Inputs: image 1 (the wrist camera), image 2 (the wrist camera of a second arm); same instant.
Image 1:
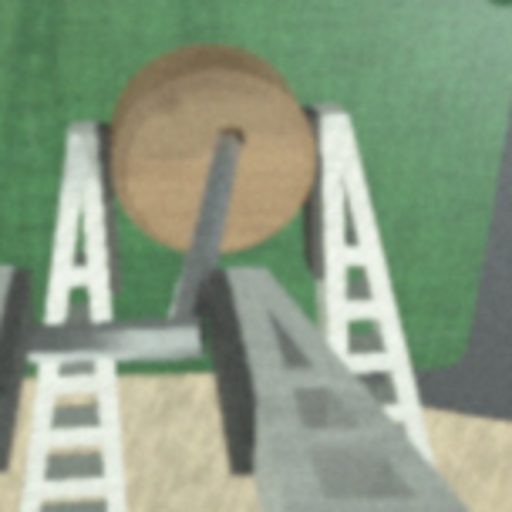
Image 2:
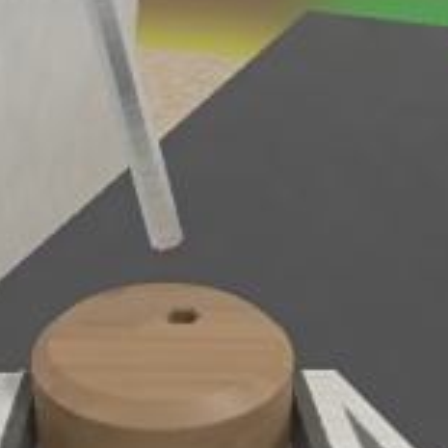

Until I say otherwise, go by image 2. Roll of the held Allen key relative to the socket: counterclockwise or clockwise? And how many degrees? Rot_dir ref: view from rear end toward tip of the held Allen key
Hard to tell from this view: somewhere between 2 degrees clockwise and 30 degrees counterclockwise. I'd look again from closer, or from another side.

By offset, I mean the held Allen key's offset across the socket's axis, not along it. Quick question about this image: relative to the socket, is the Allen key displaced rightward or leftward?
It's displaced leftward.

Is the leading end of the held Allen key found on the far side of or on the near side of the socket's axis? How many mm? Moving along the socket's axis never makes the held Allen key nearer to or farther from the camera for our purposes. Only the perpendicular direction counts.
3.7 mm to the far side

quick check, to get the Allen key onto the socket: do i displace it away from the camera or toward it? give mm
toward the camera, 3.7 mm

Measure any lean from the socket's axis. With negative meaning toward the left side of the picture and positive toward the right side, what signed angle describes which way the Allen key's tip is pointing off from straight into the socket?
+13°

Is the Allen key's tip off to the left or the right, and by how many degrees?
The right, 13°
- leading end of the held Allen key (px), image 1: (227, 145)
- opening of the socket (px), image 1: (231, 140)
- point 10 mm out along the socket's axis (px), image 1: (239, 165)
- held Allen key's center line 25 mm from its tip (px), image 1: (210, 219)
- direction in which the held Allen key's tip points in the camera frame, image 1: [0.21, -0.38, 0.90]
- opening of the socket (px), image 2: (181, 315)
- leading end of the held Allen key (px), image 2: (167, 243)
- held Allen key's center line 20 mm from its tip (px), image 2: (132, 111)
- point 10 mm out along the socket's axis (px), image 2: (181, 251)
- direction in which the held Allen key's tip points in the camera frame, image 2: [0.25, 0.88, 0.40]
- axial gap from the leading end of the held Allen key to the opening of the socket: 9.5 mm
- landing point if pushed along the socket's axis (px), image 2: (168, 302)
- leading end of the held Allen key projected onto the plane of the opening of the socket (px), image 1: (220, 121)
